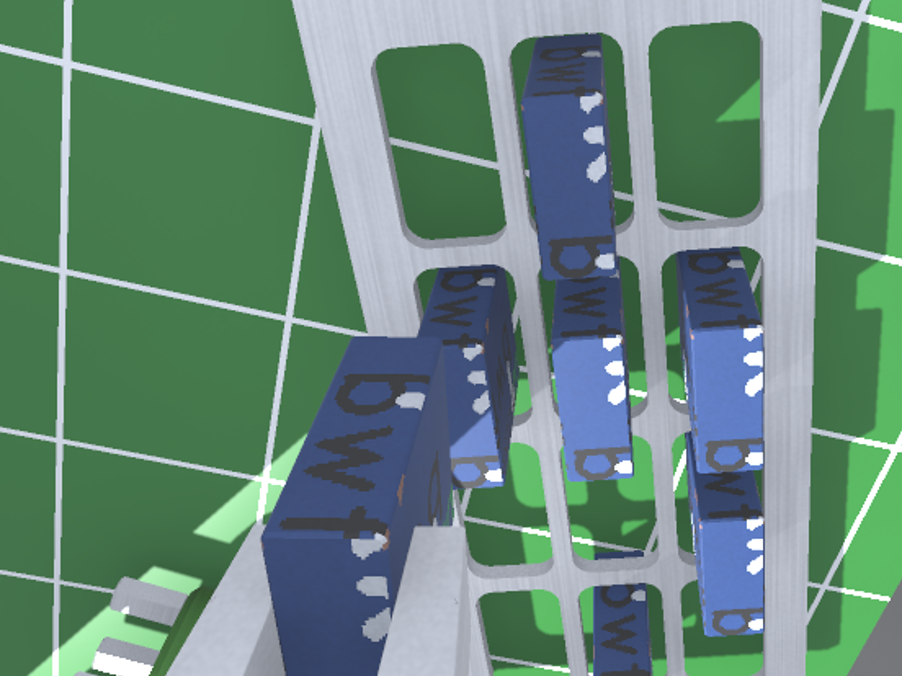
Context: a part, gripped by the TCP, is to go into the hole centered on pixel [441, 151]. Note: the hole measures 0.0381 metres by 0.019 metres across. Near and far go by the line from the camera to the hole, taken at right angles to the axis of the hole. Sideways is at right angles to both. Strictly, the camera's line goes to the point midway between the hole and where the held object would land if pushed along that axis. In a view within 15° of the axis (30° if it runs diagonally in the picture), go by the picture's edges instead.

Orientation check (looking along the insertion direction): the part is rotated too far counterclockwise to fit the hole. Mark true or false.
False
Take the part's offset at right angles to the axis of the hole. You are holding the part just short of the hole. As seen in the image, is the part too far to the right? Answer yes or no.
Yes
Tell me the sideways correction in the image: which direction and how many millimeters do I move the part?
Left, 8.7 mm
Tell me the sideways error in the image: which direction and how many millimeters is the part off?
Right, 8.7 mm
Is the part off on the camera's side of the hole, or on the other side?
the other side
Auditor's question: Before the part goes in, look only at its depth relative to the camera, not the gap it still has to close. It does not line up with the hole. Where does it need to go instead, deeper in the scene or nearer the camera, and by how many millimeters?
Nearer the camera, 20.0 mm
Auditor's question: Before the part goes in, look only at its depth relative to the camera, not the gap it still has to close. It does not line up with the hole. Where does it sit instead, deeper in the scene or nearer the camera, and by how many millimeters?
Deeper in the scene, 20.0 mm
